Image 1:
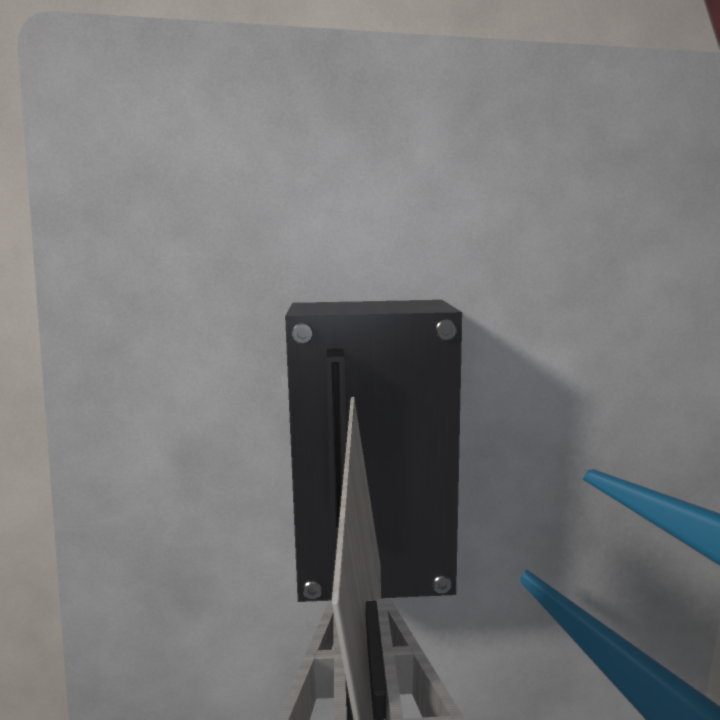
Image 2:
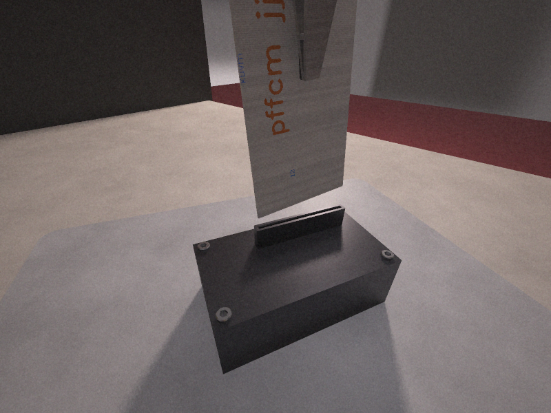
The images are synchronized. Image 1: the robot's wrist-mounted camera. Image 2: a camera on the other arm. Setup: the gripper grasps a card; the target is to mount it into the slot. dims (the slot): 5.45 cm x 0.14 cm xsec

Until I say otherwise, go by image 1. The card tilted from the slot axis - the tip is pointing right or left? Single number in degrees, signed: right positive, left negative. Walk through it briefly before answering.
Tip at (366, 483)
50 mm back along its center line: (364, 596)
If it were straight, that would be at (380, 582)
The difference has a component of 16.7 px left
At about 4.77 px/mm, that's 16.7 / 4.77 = 3.5 mm
Its rear end leans asin(3.5 / 50) = 4° that way, so its tip points right
=> +4
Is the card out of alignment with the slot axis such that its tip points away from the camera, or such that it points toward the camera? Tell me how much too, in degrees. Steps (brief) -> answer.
Tip at (366, 483)
50 mm back along its center line: (364, 596)
If it were straight, that would be at (380, 582)
The difference has a component of 13.3 px away from the camera
At about 4.26 px/mm, that's 13.3 / 4.26 = 3.1 mm
Its rear end leans asin(3.1 / 50) = 4° that way, so its tip points toward the camera
=> 4 degrees toward
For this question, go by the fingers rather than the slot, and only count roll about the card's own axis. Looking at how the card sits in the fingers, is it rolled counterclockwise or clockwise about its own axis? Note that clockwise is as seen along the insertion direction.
Counterclockwise
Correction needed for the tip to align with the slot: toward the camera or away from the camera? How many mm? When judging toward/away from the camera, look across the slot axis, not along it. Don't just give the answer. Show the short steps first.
Image 1: tip at (366, 483), slot at (337, 448)
Image 2: tip at (303, 200), slot at (302, 216)
Let g be the gap along the axis, d the offset away from image 1's camera, and s the offset to the right in image 1
s ≈ 7.7 mm
In image 1 it looks 10.6 mm out along the axis: 0.35 g + 0.94 d - 0.05 s = 10.6
In image 2 it looks 8.1 mm out along the axis: 0.82 g - 0.34 d - 0.47 s = 8.1
Solving: g = 16.6 mm, d = 5.5 mm
=> 5.5 mm toward
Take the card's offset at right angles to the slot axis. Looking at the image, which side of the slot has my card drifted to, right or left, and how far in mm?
Right, 7.7 mm
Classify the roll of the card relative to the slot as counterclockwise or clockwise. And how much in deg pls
7 degrees counterclockwise
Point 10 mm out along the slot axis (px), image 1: (337, 460)
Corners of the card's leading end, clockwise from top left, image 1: (351, 401), (354, 401), (379, 559), (376, 559)
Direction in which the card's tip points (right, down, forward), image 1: [0.01, -0.28, 0.96]
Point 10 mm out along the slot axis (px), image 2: (303, 202)
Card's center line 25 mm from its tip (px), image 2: (303, 155)
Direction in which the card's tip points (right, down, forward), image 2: [0.07, 0.85, 0.52]
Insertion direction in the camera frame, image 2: [-0.02, 0.83, 0.55]
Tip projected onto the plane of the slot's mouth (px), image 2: (301, 226)
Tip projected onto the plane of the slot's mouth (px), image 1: (363, 462)
